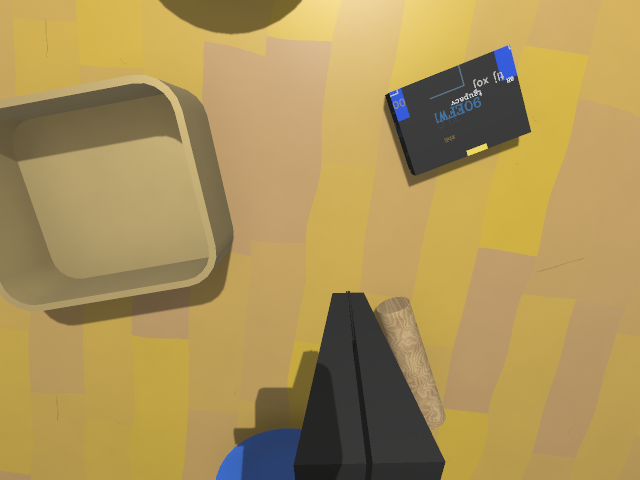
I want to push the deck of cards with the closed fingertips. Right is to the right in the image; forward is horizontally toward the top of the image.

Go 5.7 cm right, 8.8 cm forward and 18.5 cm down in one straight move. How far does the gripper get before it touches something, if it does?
About 19.6 cm
